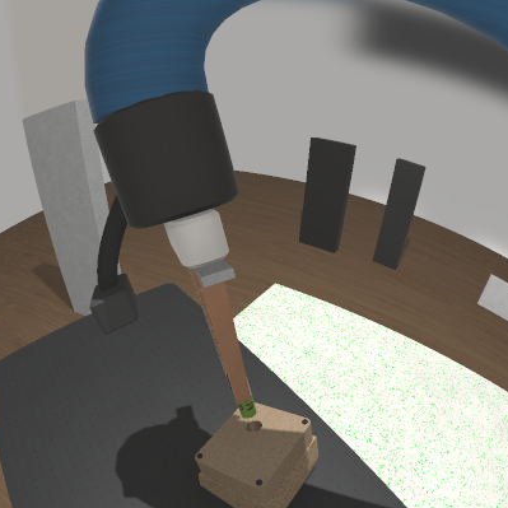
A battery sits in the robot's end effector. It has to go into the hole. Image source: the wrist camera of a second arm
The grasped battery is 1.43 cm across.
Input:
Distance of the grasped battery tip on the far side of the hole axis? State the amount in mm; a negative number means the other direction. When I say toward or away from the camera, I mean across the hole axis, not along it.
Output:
0
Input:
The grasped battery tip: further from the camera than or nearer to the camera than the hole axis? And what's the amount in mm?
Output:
0 mm
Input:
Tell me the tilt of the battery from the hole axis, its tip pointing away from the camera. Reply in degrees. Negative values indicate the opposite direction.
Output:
-7
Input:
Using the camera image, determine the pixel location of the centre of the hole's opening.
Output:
(254, 426)
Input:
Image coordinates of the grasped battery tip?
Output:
(249, 413)
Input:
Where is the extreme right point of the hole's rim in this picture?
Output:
(262, 423)
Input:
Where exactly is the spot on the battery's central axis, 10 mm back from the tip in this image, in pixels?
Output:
(246, 404)
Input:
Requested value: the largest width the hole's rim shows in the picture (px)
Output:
16 px
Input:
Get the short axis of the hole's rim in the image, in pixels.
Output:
11 px
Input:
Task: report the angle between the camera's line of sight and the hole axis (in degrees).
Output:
47 degrees
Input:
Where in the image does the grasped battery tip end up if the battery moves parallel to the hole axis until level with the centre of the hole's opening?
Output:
(252, 426)
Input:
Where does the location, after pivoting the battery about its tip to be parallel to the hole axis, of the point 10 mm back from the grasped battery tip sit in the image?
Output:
(246, 405)
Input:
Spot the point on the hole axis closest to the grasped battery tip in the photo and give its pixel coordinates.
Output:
(250, 413)
